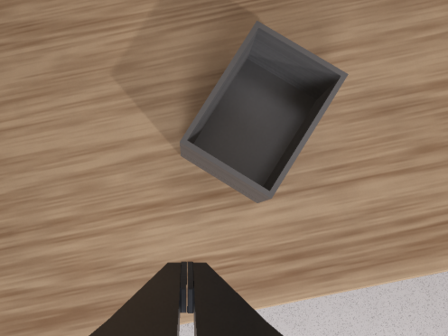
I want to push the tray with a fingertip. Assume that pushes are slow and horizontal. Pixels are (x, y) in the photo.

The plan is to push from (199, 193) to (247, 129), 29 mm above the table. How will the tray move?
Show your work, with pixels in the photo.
In the photo, it goes mostly up.
The center of mass is at (255, 121). Projected to the push's height, it's at (258, 116).
The push's line passes through the center of mass.
Pushing up, through the center of mass, slides it with almost no turn.
Answer: It slides along with almost no turn.
